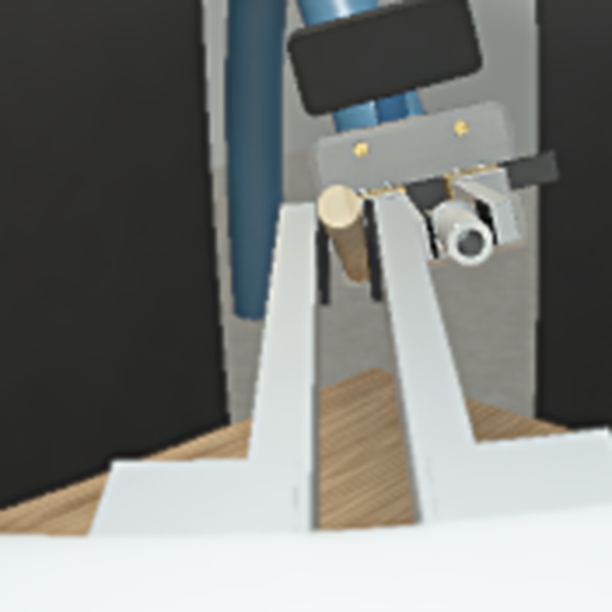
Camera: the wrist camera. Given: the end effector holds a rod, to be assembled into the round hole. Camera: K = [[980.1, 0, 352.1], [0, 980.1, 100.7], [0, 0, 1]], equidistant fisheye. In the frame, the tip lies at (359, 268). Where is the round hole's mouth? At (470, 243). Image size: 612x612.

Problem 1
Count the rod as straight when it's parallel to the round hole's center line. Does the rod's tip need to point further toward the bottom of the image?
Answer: No
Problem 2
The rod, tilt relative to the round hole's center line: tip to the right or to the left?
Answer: right
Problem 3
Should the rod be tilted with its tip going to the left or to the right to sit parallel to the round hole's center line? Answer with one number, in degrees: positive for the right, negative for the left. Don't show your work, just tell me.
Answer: -4
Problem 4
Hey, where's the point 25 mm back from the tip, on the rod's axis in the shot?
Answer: (352, 247)
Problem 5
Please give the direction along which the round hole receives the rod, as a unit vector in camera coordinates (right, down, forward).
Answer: [-0.01, 0.01, 1.00]
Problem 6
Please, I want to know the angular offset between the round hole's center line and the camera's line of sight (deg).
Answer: 11 degrees
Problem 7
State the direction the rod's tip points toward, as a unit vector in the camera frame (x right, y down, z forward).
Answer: [0.05, 0.30, 0.95]
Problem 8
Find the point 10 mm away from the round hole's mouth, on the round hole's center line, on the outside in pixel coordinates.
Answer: (476, 249)
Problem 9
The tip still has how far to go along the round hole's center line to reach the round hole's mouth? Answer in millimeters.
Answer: Can't tell exactly when looking along the axis: roughly 25 to 47 mm. A side view would settle it.
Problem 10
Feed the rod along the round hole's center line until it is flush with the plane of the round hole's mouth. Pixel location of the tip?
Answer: (356, 246)
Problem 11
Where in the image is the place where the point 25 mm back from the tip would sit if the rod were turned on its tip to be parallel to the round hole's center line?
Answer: (362, 293)
